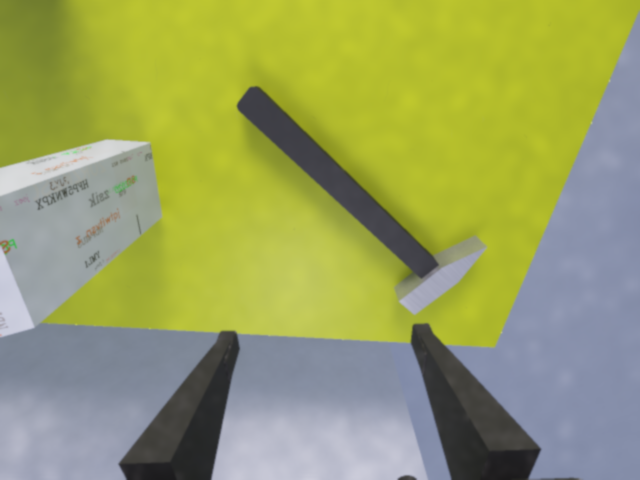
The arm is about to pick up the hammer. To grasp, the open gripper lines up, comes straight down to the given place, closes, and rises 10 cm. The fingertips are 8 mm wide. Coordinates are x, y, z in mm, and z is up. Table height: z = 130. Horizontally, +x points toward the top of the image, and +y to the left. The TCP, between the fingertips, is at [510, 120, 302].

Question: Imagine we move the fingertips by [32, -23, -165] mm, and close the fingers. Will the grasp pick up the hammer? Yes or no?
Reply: No

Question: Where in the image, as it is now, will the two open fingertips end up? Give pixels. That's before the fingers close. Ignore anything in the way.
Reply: [303, 169] and [389, 166]

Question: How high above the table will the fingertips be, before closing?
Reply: 7 mm

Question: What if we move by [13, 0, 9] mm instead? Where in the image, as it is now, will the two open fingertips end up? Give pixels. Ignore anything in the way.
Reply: [228, 331] and [421, 324]

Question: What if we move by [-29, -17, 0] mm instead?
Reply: [281, 387] and [439, 381]
